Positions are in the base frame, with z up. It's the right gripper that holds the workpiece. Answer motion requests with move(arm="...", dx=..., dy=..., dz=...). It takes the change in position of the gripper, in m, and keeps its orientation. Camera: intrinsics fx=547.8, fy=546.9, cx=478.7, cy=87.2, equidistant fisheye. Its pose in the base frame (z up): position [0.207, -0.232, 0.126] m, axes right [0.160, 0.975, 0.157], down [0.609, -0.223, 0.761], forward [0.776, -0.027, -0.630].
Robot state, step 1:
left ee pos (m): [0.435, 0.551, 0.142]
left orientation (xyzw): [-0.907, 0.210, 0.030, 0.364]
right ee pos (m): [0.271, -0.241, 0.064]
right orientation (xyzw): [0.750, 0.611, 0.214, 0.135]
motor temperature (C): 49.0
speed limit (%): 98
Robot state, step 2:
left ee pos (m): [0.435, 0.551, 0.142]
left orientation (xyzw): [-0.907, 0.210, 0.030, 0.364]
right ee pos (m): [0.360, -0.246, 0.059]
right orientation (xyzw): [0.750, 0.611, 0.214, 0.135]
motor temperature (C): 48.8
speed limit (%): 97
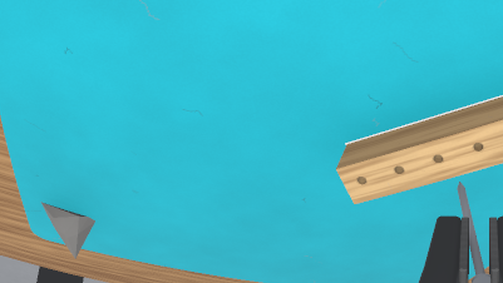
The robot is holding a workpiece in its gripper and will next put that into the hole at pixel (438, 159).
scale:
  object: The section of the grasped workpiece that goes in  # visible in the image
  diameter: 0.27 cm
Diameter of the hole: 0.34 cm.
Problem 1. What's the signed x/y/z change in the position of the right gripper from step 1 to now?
[0.089, -0.005, -0.005]
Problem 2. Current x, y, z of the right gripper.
[0.360, -0.246, 0.059]
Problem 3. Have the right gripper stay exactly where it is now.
move(arm="right", dx=0.000, dy=0.000, dz=0.000)
